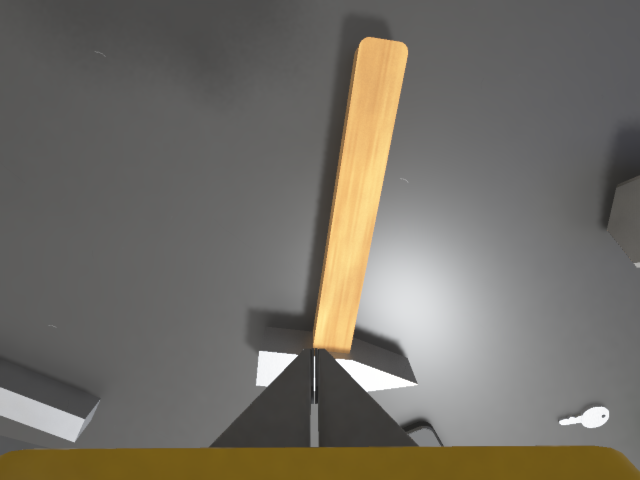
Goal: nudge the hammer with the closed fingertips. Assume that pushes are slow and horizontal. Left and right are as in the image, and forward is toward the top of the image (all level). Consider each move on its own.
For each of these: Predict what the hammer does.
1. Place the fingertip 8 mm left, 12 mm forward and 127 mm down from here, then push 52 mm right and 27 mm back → It slides, and turns clockwise by about 25° (seen from above).
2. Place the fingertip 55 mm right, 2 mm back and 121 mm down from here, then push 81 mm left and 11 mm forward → It slides, and turns counterclockwise by about 35° (seen from above).
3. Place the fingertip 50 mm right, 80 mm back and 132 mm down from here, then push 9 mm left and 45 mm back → It slides, and turns clockwise by about 30° (seen from above).
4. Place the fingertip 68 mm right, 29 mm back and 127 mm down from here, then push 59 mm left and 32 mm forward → It slides, and turns counterclockwise by about 20° (seen from above).
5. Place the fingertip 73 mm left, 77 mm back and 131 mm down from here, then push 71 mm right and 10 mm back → It slides along with almost no turn.
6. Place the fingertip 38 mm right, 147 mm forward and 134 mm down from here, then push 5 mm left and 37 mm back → It slides along with almost no turn.
